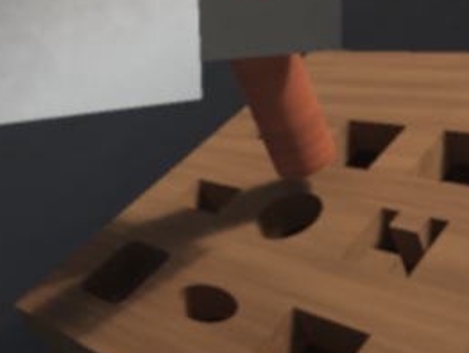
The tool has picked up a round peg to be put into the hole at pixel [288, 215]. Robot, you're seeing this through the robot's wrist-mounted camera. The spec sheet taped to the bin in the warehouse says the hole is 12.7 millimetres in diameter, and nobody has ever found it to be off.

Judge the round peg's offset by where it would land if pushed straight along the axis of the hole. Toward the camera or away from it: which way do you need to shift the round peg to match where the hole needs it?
Toward
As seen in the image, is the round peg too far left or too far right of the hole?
Too far right
